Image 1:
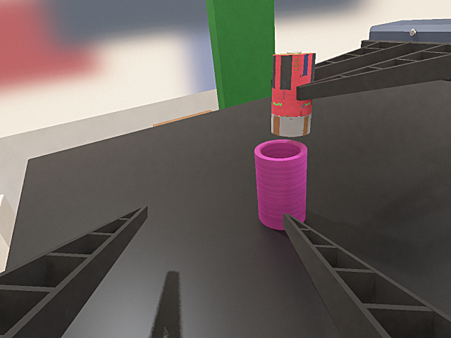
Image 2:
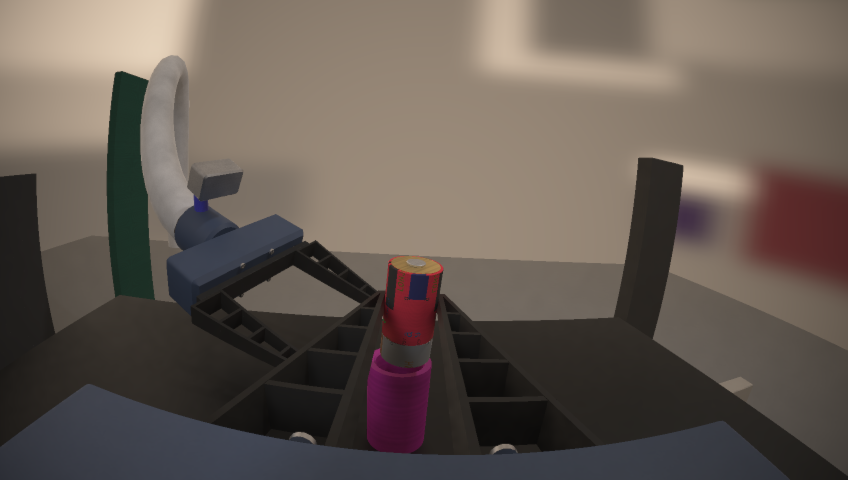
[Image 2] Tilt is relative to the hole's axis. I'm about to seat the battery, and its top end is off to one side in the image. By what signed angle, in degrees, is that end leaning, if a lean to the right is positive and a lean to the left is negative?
2°
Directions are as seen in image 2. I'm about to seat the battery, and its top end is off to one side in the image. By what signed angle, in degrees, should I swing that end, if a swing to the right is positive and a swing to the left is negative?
-2°
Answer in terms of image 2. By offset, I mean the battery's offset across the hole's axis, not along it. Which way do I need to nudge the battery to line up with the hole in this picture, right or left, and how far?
Left, 2.5 mm
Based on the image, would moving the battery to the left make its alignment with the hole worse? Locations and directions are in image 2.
No
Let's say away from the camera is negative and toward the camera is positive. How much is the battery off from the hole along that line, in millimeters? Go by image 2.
+9.7 mm
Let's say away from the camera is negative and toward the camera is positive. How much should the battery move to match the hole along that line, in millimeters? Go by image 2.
-9.7 mm
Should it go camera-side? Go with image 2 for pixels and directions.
No.
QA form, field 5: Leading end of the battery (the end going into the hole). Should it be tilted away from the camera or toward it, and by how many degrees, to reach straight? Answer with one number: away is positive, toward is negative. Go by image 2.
-5°
